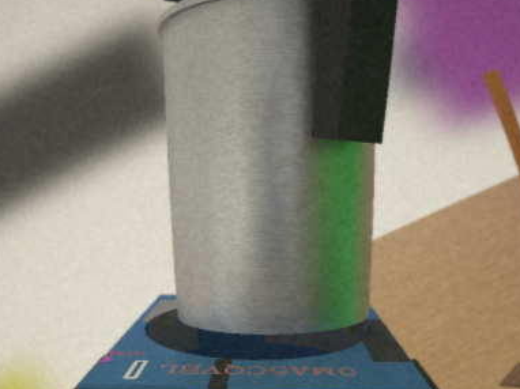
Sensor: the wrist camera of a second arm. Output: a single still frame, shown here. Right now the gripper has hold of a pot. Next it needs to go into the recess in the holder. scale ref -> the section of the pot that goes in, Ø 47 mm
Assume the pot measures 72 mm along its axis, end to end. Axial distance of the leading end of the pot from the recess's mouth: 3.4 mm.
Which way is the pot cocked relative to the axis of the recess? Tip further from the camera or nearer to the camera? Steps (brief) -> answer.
If it were straight, the pot would be seen about 76° from end-on
It's seen about 78° from end-on
Its back end leans 78 - 76 = 2° further from the camera, so its tip points nearer to the camera
Answer: nearer
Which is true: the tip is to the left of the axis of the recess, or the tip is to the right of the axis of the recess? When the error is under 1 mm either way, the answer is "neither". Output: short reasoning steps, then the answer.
Tip at (273, 311), recess at (257, 323)
Gap along the axis ≈ 3.4 mm
Pushed straight in, it lands at (273, 324)
Its miss has a component of 15.7 px to the right
Scale that way ≈ 4.01 px/mm
Offset = 15.7 / 4.01 = 3.9 mm
Answer: right
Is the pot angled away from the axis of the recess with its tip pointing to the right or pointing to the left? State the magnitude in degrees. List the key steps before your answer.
Tip at (273, 311)
50 mm back along its center line: (270, 108)
If it were straight, that would be at (276, 106)
The difference has a component of 5.5 px to the left
At about 4.25 px/mm, that's 5.5 / 4.25 = 1.3 mm
Its back end leans asin(1.3 / 50) = 1° that way, so its tip points to the right
Answer: right, 1°
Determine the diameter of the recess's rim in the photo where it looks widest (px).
225 px
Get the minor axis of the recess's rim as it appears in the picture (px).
60 px
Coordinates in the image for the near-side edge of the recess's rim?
(255, 360)
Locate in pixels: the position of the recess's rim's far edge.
(259, 299)
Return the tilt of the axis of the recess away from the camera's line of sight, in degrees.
75°
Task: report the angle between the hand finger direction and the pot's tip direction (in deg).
7°
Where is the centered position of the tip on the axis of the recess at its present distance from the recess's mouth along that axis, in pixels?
(257, 310)
